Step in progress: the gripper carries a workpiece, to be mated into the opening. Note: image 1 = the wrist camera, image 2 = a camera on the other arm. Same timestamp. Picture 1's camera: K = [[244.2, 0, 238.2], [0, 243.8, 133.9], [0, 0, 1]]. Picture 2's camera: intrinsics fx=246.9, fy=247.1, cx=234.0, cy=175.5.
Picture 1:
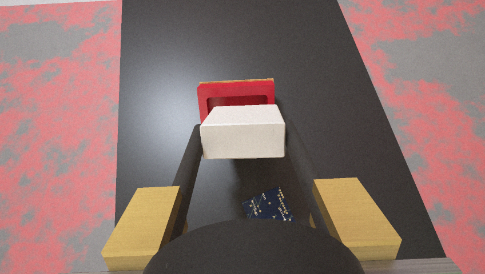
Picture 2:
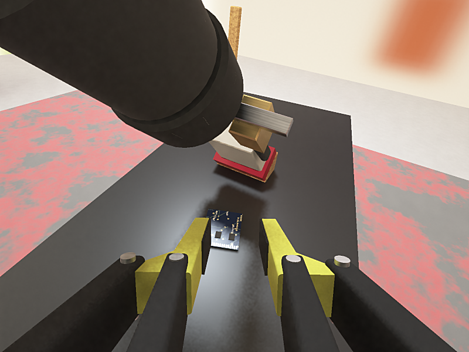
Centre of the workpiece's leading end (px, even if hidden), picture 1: [245, 119]
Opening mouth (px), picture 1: [237, 109]
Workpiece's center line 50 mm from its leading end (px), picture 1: [243, 137]
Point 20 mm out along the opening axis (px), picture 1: [236, 116]
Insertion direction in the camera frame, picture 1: [0.03, -0.39, 0.92]
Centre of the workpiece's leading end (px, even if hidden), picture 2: [244, 154]
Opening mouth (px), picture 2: [243, 154]
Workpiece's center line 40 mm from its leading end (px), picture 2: [236, 141]
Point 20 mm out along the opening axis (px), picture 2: [239, 150]
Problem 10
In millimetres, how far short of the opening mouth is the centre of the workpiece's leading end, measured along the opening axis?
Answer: Can't tell exactly at this size: probably 4 to 28 mm. A closer look would settle it.
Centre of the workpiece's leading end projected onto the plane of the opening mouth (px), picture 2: [247, 159]
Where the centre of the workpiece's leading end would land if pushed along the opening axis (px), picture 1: [245, 112]
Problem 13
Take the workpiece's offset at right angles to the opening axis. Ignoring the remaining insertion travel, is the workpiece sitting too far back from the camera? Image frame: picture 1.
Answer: Yes.
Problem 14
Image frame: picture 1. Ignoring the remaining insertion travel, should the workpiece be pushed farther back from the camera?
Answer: No.
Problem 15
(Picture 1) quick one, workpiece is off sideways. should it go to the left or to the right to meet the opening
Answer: to the left
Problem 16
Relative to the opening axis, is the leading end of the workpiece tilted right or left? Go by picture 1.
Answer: Right
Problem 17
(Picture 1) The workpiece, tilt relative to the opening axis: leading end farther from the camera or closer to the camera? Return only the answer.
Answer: Farther
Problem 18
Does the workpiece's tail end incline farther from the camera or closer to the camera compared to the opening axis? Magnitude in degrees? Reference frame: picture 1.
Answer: Closer, 4°
